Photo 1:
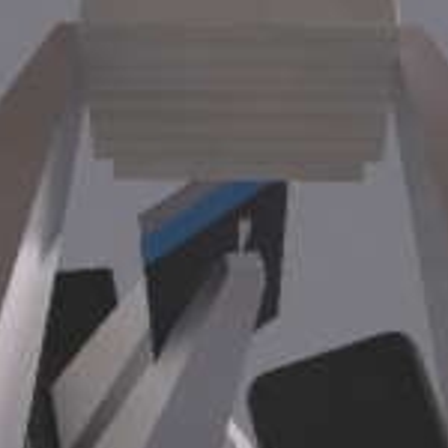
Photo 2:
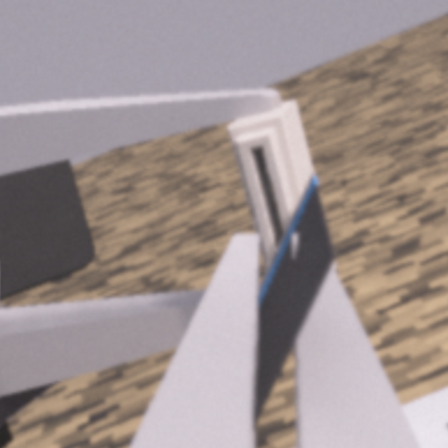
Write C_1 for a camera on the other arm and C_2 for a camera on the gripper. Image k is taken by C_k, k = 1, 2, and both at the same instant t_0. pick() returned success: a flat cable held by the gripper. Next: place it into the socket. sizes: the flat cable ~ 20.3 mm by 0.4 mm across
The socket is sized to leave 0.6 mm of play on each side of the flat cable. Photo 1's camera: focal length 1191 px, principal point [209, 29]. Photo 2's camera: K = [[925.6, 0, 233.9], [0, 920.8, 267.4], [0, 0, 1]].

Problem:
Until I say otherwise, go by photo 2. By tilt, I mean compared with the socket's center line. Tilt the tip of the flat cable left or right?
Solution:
Right
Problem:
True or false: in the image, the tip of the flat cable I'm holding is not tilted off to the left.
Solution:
False
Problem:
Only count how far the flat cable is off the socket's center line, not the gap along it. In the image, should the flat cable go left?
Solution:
Yes
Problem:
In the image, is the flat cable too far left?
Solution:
No
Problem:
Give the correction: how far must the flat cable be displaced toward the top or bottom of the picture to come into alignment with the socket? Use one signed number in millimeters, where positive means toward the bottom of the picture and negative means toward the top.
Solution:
-1.8 mm
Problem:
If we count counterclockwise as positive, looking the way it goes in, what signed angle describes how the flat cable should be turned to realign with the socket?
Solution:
38°
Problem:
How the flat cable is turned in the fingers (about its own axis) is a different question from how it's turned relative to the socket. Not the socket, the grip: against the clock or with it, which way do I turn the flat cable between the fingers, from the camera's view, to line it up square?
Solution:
against
